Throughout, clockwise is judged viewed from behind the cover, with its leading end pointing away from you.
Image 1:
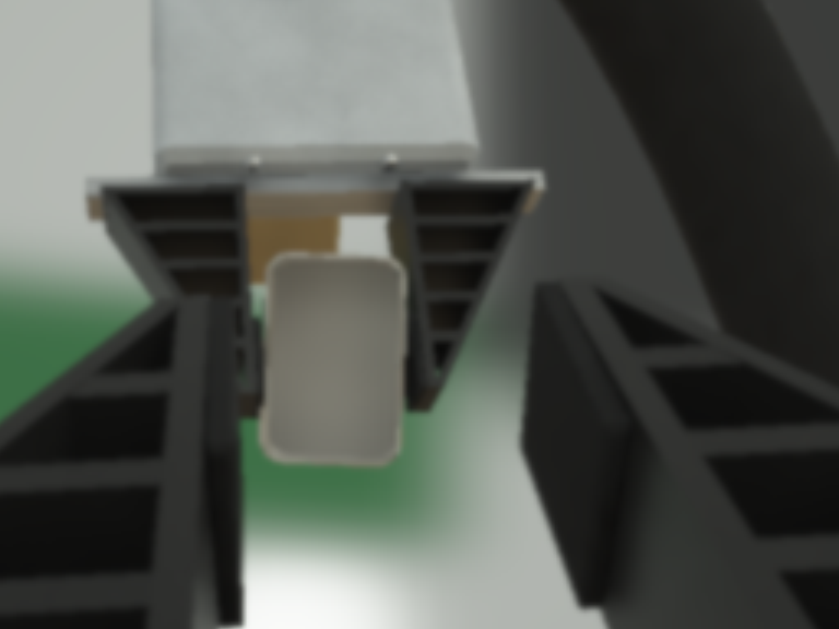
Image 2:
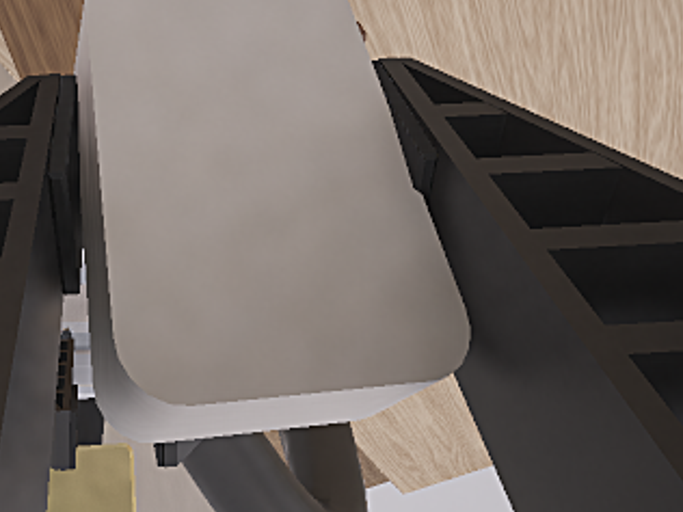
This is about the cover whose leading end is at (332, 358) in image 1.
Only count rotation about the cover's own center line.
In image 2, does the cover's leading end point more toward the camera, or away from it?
away

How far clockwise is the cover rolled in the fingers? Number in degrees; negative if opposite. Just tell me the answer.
-4

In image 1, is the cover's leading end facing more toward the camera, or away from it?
toward

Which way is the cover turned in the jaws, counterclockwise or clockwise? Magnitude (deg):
counterclockwise, 4°
